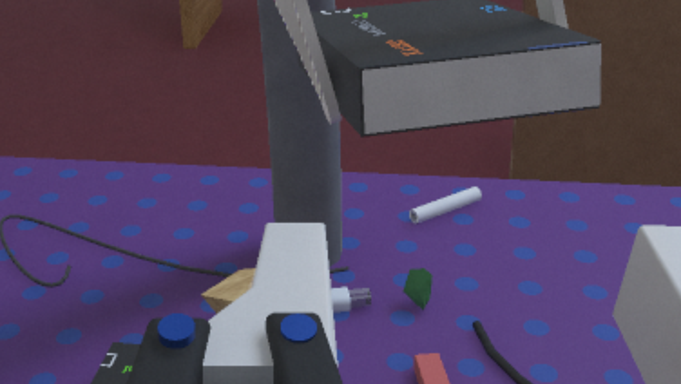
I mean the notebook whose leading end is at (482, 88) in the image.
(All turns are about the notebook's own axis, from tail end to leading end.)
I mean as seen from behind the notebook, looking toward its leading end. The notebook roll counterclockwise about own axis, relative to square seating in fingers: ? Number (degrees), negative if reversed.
13

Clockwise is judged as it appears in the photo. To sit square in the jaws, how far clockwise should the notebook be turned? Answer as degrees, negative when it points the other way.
-13

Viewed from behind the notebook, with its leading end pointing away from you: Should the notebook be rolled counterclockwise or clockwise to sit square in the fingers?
Clockwise
